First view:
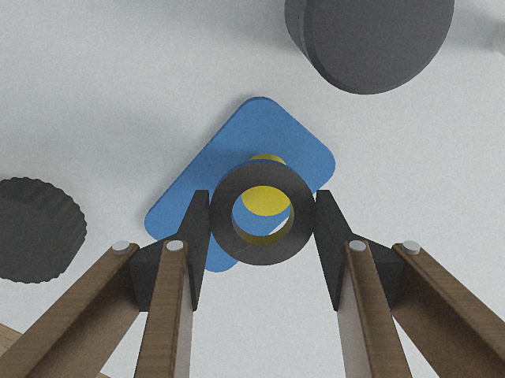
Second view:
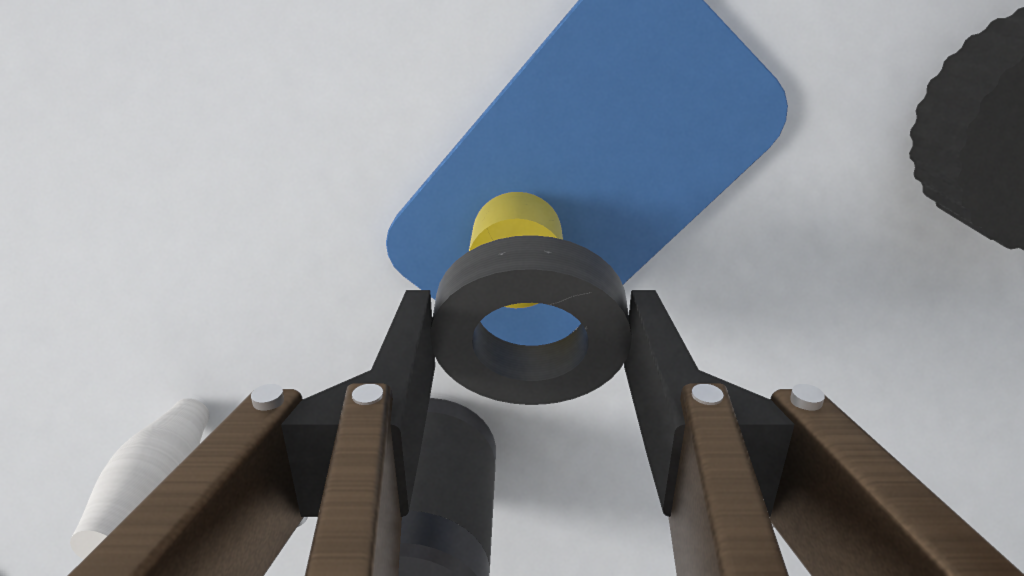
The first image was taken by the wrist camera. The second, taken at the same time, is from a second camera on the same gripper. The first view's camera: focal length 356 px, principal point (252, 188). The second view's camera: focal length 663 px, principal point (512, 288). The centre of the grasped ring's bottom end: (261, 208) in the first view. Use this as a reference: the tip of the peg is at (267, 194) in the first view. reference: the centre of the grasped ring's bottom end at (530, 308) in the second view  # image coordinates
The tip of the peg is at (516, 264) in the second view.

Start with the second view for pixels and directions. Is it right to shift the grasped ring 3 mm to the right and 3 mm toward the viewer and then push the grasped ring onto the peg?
No. That move goes the wrong way. Swing the grasped ring's rear end 17 deg toward the viewer, pivoting on its leading end. Shift the grasped ring 3 mm to the left and 3 mm toward the viewer. Then push it straight on.
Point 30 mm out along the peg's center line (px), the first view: (271, 235)
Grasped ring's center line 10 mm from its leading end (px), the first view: (262, 216)
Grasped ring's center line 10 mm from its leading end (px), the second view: (530, 343)
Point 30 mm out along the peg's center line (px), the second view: (515, 329)
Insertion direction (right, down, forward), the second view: [0.02, -0.45, 0.89]
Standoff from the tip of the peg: 16 mm
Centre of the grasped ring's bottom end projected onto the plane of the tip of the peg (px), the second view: (530, 276)
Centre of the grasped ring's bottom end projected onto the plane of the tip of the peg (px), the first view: (260, 188)
